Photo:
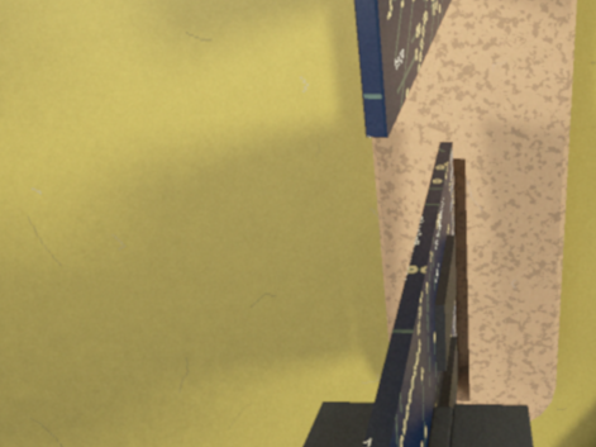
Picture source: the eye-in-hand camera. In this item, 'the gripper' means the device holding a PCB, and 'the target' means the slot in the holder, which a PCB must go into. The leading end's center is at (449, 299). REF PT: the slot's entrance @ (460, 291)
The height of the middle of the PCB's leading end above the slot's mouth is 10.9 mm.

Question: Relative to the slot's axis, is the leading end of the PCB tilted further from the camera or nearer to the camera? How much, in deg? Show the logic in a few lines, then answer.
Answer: Leading end at (449, 299)
10 mm back along its center line: (442, 351)
If it were straight, that would be at (438, 357)
The difference has a component of 6.4 px nearer to the camera
At about 6.02 px/mm, that's 6.4 / 6.02 = 1.1 mm
Its rear end leans asin(1.1 / 10) = 6° that way, so its leading end points further from the camera
=> Further, 6°
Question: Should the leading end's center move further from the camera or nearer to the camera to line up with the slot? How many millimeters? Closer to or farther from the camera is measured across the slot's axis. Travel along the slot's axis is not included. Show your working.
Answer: Leading end at (449, 299), slot at (460, 291)
Gap along the axis ≈ 10.9 mm
Pushed straight in, it lands at (459, 249)
Its miss has a component of 41.3 px nearer to the camera
Scale that way ≈ 5.12 px/mm
Offset = 41.3 / 5.12 = 8.1 mm
=> Further, 8.1 mm
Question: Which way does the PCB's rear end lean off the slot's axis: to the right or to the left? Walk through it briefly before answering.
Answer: Leading end at (449, 299)
10 mm back along its center line: (442, 351)
If it were straight, that would be at (438, 357)
The difference has a component of 2.9 px to the right
At about 8.15 px/mm, that's 2.9 / 8.15 = 0.4 mm
Its rear end leans asin(0.4 / 10) = 2° that way, so its leading end points to the left
=> Right
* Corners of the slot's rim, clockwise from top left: (447, 158), (465, 158), (470, 401), (455, 400)
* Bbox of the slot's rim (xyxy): [447, 158, 470, 401]
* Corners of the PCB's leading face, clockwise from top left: (440, 144), (452, 144), (457, 432), (446, 432)
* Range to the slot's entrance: 10.8 cm
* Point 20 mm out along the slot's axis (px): (440, 399)
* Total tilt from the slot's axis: 6°
